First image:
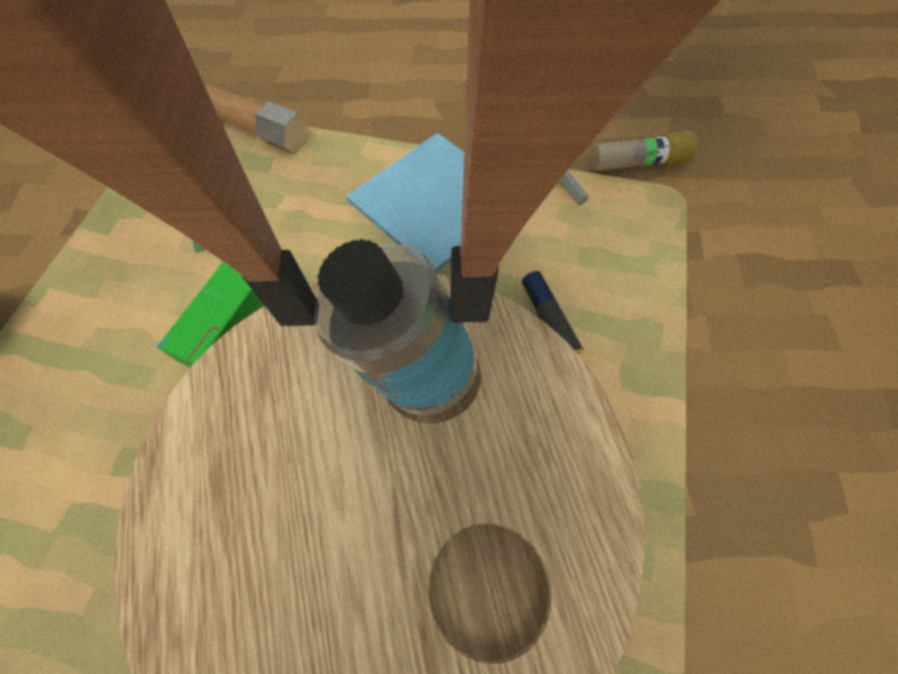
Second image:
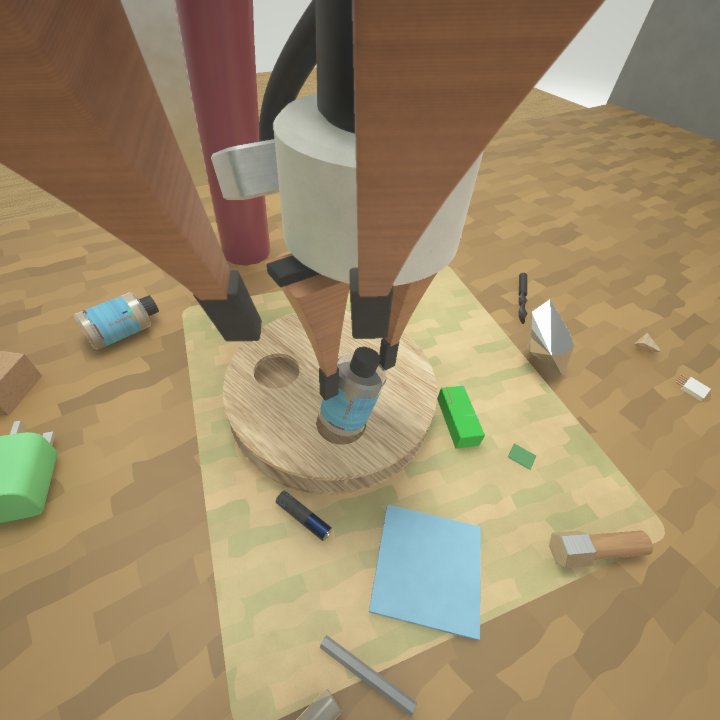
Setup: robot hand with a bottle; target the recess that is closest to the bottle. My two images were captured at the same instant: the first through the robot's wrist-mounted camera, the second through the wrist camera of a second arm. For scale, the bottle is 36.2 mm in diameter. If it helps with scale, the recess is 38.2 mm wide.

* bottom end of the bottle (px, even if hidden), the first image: (430, 368)
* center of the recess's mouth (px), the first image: (431, 374)
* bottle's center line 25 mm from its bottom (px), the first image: (407, 339)
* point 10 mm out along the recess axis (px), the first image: (430, 364)
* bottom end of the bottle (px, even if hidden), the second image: (341, 418)
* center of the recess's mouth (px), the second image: (341, 422)
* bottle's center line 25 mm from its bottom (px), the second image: (350, 396)
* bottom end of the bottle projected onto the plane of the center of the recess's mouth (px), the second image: (341, 422)
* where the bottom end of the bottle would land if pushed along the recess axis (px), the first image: (430, 374)

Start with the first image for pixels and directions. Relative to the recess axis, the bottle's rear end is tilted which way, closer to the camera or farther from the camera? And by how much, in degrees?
2.2° farther

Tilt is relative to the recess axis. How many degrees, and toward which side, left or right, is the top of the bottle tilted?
15.2 degrees, left

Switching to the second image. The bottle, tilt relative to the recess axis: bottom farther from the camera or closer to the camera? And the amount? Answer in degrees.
8.4° closer

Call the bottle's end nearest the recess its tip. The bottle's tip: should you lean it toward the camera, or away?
away
